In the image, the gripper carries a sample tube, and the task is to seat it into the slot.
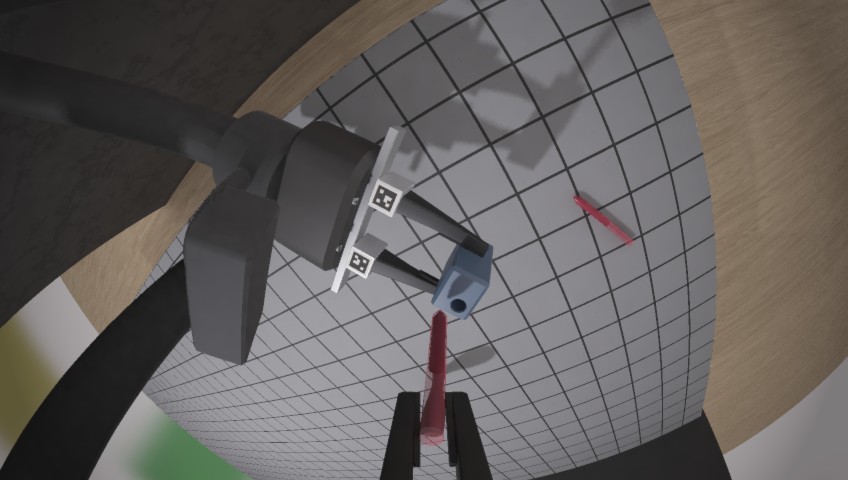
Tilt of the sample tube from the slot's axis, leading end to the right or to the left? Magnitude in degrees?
left, 8°
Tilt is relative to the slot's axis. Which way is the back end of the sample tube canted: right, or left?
It's canted right.
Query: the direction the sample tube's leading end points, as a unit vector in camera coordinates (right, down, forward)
[0.08, -0.31, 0.95]
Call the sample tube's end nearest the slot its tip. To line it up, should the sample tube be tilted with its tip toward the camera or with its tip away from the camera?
Tilt it 7° with its tip toward the camera.
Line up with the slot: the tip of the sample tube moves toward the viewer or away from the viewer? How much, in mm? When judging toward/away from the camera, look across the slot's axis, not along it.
toward, 2.3 mm
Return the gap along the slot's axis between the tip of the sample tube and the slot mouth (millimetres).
6.4 mm
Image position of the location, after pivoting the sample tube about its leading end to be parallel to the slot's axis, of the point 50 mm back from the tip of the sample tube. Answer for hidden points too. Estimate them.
(416, 378)
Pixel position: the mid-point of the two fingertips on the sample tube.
(432, 394)
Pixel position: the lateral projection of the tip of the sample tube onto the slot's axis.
(456, 312)
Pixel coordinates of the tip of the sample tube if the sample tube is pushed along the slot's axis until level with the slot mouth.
(442, 304)
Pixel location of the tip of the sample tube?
(440, 311)
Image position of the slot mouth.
(458, 305)
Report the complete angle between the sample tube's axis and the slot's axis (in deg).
11°
